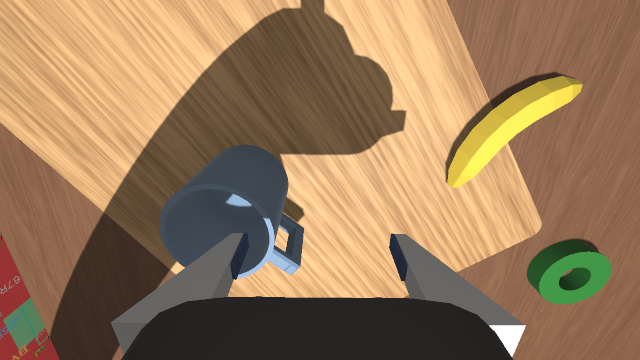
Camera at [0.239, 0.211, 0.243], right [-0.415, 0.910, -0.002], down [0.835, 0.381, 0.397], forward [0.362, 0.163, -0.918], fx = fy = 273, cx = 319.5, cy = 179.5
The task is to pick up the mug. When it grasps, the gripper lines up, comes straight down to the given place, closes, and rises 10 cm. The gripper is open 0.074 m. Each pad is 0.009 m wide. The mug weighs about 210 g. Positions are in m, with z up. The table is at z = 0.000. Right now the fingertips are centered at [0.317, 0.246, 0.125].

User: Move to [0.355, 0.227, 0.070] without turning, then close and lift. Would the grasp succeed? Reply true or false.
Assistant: true

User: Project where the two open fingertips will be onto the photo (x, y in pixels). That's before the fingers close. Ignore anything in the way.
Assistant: [226, 225] and [325, 226]

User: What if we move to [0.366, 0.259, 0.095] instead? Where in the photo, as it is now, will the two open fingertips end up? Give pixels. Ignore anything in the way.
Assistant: [254, 273] and [360, 274]

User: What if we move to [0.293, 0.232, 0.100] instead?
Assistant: [248, 172] and [379, 174]

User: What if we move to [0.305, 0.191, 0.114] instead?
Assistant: [160, 172] and [304, 173]

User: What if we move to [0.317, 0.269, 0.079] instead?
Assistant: [296, 211] and [403, 212]
